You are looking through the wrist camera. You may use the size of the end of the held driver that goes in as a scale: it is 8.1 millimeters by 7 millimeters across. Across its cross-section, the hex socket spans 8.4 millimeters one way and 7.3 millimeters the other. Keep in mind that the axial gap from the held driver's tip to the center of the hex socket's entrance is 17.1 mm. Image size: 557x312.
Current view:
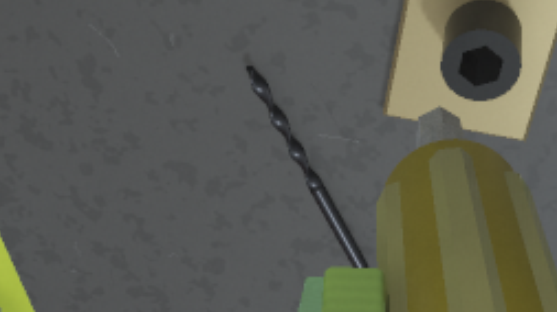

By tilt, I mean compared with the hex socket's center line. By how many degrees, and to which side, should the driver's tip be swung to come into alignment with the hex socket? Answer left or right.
5 degrees, right
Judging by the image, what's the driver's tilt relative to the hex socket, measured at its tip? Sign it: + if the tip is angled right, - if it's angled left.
-5°
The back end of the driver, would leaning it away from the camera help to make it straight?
Yes
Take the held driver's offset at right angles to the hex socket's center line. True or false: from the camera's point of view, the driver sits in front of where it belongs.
False
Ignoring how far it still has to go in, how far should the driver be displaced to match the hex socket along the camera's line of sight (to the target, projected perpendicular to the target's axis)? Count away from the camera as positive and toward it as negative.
-2.0 mm
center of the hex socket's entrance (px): [480, 66]
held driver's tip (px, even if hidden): [438, 128]
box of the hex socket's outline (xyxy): [458, 46, 502, 85]
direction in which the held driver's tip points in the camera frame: [0.02, -0.52, 0.85]
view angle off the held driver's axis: 18°
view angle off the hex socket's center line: 31°
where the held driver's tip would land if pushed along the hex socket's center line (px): [444, 73]
